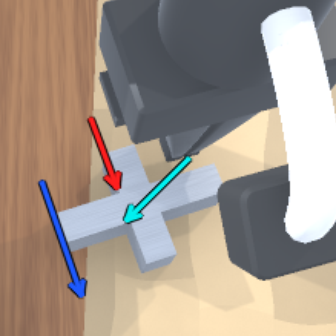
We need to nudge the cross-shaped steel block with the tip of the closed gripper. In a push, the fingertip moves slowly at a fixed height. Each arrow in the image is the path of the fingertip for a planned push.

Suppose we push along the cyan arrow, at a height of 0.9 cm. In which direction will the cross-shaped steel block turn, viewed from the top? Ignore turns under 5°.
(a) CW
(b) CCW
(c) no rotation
c
